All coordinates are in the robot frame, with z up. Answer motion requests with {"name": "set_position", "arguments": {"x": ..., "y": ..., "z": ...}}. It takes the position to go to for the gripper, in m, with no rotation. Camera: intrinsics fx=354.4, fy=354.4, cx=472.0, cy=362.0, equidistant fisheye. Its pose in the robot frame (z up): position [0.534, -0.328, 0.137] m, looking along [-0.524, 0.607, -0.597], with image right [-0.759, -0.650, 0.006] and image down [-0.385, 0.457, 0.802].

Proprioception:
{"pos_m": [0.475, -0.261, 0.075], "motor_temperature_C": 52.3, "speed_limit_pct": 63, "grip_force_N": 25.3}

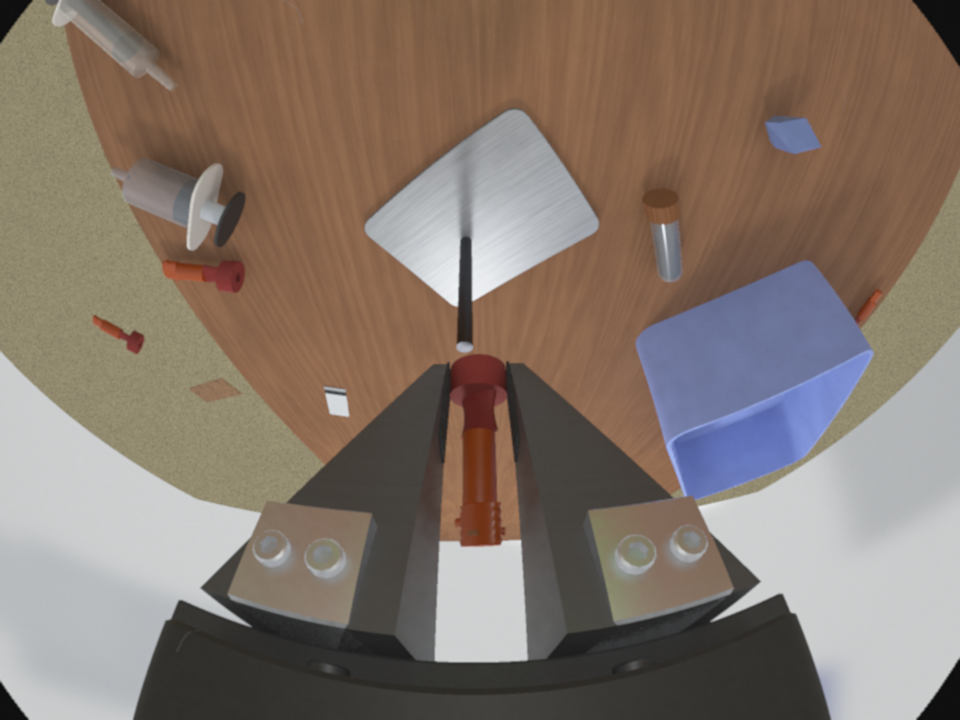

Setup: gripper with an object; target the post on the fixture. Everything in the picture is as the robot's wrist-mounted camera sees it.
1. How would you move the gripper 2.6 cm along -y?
{"name": "set_position", "arguments": {"x": 0.475, "y": -0.287, "z": 0.075}}

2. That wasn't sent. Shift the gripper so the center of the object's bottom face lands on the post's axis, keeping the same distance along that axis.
{"name": "set_position", "arguments": {"x": 0.478, "y": -0.258, "z": 0.075}}
